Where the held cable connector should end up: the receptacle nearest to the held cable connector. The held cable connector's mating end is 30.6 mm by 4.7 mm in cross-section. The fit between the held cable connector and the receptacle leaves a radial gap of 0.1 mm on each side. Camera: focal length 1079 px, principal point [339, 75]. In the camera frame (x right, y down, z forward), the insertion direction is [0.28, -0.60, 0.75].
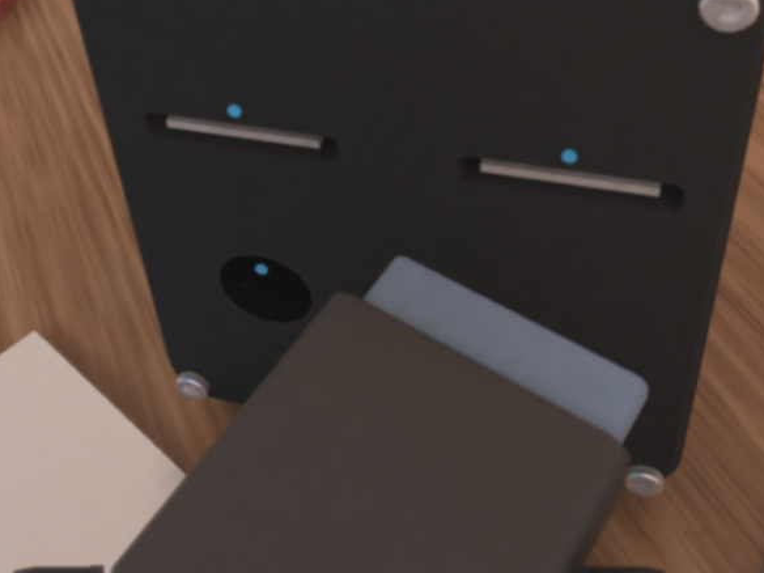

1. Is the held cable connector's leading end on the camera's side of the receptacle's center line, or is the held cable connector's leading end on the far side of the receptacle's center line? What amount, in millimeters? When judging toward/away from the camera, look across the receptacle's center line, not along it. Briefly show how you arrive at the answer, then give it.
Tip at [514, 323], receptacle at [567, 183]
Gap along the axis ≈ 34.9 mm
Pushed straight in, it lands at [556, 120]
Its miss has a component of 60.4 px towards the camera
Scale that way ≈ 5.5 px/mm
Offset = 60.4 / 5.5 = 11.0 mm
Answer: camera's side, 11.0 mm

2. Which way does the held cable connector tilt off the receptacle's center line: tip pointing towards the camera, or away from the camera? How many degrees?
towards, 8 degrees

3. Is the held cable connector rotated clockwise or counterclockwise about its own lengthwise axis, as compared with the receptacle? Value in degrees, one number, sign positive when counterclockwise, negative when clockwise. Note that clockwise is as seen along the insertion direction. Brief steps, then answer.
Across its tip, its midline runs from [397, 263] to [648, 392]
Matched to the receptacle, that would run from [397, 265] to [648, 390]
So it's rolled about 1° clockwise
Answer: -1

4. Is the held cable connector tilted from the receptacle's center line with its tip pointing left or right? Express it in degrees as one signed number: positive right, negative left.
19
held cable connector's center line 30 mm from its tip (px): [356, 559]
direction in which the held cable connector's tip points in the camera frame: [0.58, -0.61, 0.54]
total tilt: 21 degrees
